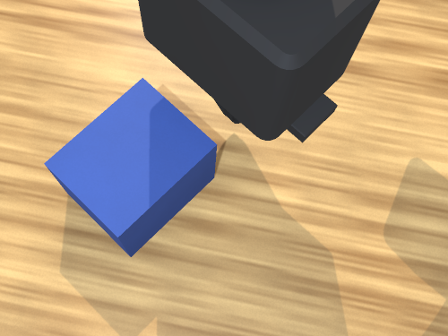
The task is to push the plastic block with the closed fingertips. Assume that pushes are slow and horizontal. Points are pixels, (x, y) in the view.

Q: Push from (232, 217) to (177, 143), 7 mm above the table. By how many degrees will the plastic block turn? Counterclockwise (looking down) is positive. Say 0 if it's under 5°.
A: 53
